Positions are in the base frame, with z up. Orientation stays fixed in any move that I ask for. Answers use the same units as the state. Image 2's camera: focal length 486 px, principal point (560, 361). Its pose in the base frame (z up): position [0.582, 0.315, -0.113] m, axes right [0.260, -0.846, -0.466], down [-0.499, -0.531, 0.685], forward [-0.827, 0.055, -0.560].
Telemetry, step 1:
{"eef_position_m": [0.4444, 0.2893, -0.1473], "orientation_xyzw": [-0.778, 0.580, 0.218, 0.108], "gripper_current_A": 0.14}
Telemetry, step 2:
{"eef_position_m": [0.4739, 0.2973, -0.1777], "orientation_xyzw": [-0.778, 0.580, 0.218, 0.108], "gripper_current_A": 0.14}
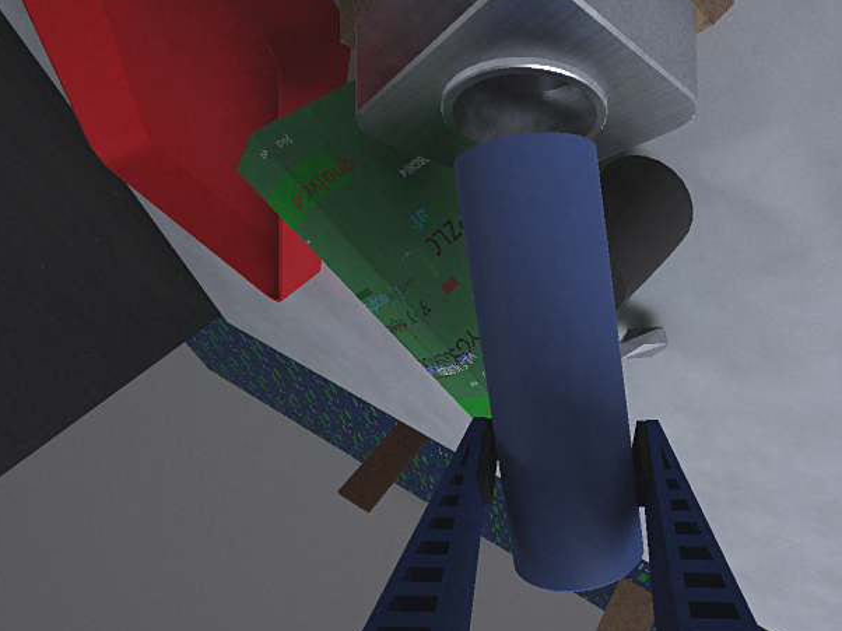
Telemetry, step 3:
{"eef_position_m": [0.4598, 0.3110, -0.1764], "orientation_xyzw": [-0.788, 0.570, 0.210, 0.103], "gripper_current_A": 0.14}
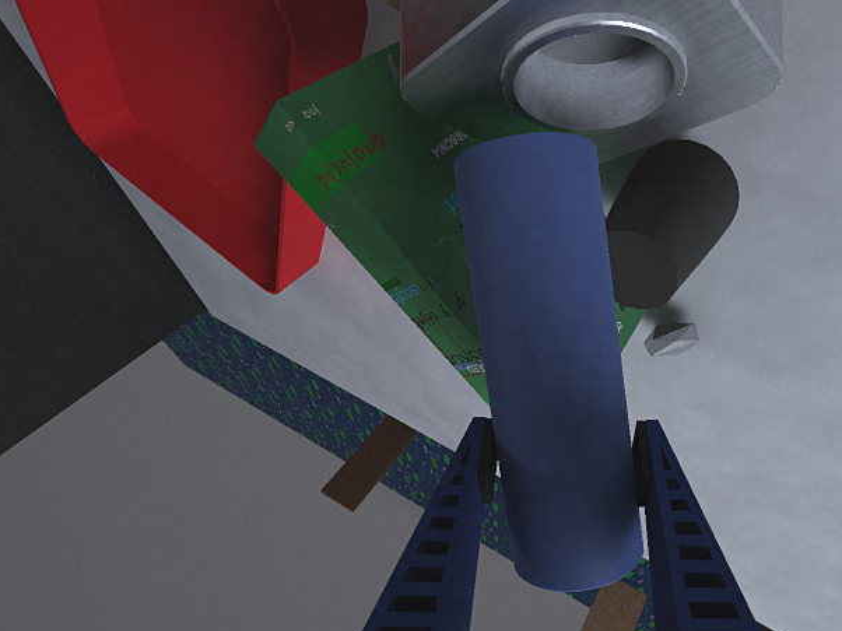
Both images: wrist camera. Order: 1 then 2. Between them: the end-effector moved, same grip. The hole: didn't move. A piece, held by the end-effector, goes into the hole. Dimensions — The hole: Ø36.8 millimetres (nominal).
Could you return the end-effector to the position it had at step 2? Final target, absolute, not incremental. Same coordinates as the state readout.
[0.4739, 0.2973, -0.1777]
